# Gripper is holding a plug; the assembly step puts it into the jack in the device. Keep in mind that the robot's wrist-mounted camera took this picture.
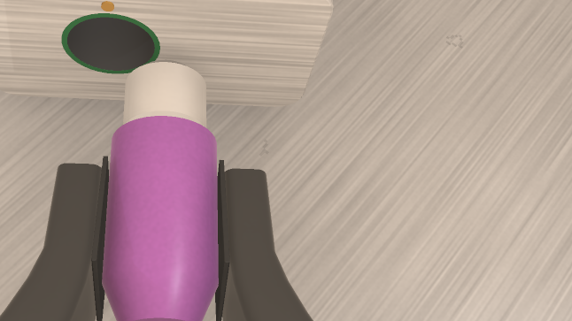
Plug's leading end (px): (166, 77)
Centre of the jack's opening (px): (111, 45)
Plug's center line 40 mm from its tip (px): (160, 292)
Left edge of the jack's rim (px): (67, 41)
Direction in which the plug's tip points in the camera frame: [-0.03, -0.89, 0.46]
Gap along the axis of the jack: 2.1 mm
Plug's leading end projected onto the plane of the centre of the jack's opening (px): (166, 67)

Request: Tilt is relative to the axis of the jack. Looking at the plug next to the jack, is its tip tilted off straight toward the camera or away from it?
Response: Its tip is tilted off away from the camera.

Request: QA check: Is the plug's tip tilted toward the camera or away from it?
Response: The tip is tilted 2° away from the camera.

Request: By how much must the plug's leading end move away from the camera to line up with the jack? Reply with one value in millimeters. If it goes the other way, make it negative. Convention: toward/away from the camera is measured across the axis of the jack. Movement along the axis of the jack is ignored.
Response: -5.2

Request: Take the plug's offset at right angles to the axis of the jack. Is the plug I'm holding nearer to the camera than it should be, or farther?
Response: It's farther than it should be.

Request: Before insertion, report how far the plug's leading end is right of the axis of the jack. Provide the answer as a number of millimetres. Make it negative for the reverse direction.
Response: 9.6

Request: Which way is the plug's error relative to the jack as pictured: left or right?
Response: Right
